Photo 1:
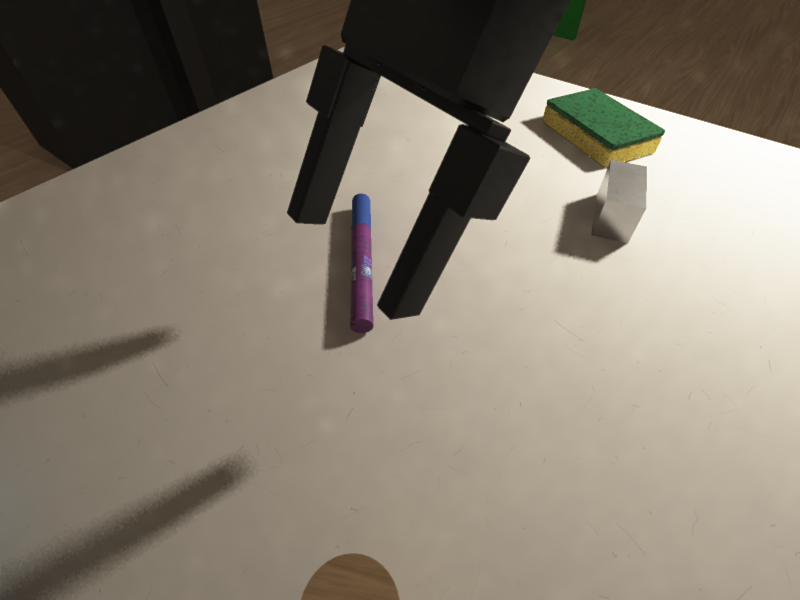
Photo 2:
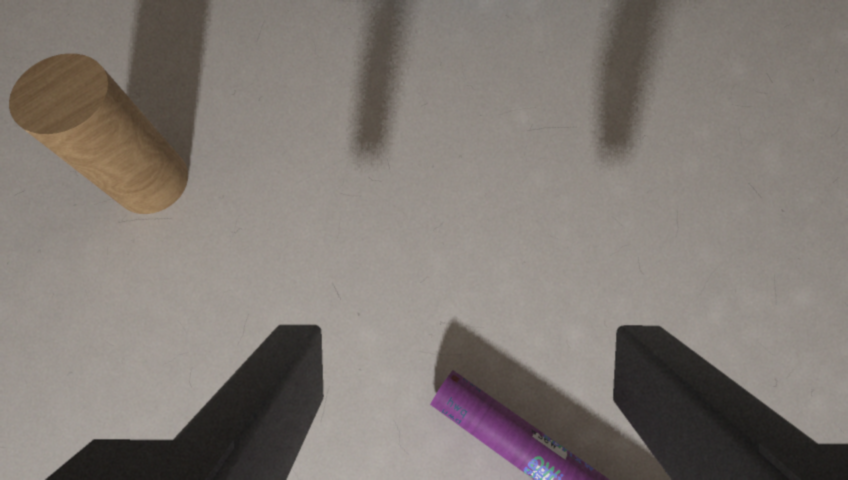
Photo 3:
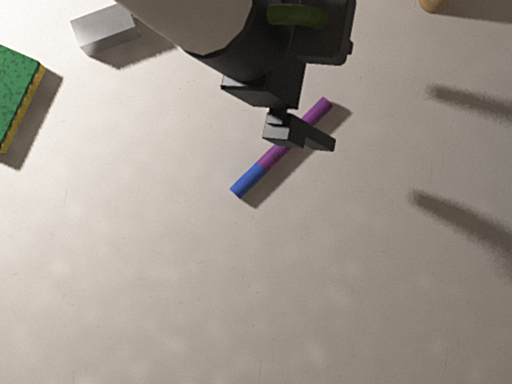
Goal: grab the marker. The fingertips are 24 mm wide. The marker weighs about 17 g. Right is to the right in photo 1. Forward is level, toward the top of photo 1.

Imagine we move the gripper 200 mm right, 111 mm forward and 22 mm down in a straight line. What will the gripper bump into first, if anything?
Nothing
